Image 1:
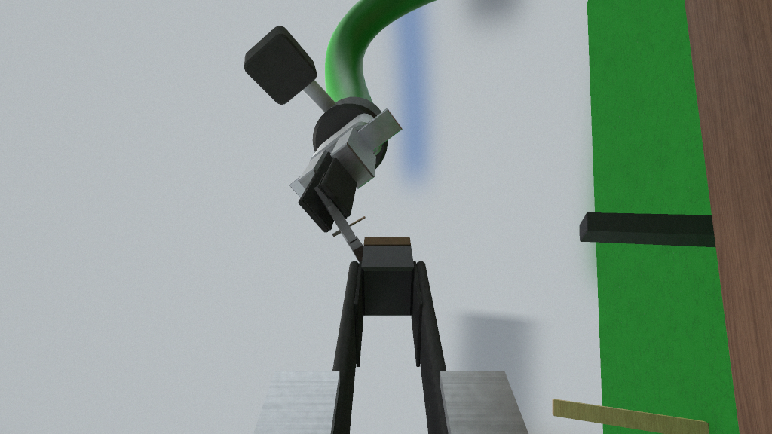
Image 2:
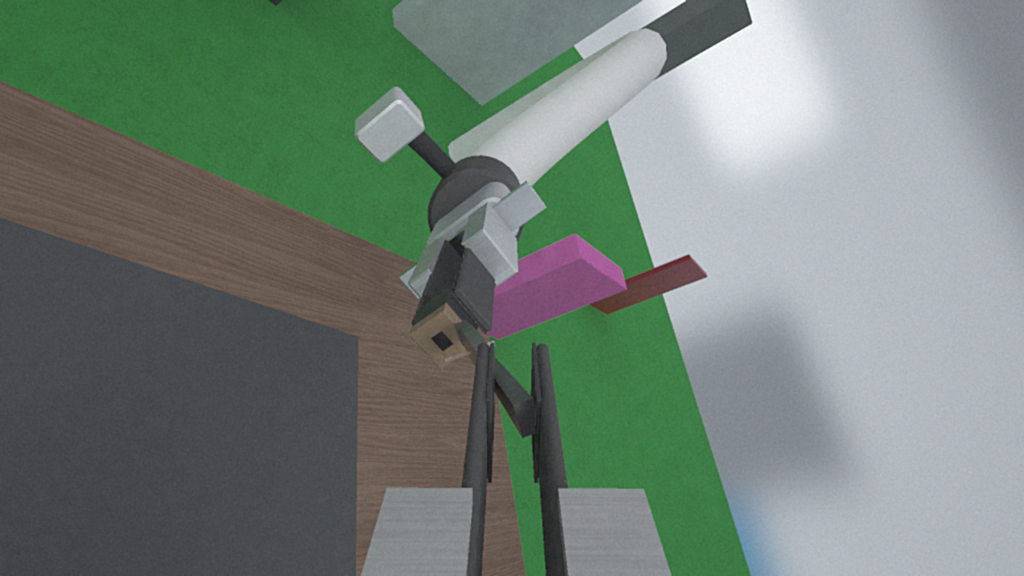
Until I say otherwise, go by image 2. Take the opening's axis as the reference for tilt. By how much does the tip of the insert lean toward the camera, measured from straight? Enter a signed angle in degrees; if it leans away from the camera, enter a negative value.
-15°
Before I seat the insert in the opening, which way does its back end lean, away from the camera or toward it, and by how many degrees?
Toward the camera, by 15 degrees.
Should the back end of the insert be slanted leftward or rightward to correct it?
It should be slanted leftward.
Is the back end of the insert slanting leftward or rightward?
It slants rightward.
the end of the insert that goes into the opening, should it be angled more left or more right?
right
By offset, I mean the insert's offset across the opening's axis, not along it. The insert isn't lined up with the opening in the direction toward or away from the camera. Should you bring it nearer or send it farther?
Farther
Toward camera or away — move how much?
7.9 mm away from the camera.
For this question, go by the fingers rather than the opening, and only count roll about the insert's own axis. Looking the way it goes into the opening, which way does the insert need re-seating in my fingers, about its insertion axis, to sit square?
Clockwise
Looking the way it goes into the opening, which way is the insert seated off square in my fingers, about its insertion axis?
Counterclockwise
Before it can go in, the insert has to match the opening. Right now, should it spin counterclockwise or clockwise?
counterclockwise
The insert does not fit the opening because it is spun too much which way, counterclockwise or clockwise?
clockwise
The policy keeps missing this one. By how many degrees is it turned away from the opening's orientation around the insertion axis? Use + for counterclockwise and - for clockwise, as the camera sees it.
-24°
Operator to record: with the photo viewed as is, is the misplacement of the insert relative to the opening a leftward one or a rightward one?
Rightward
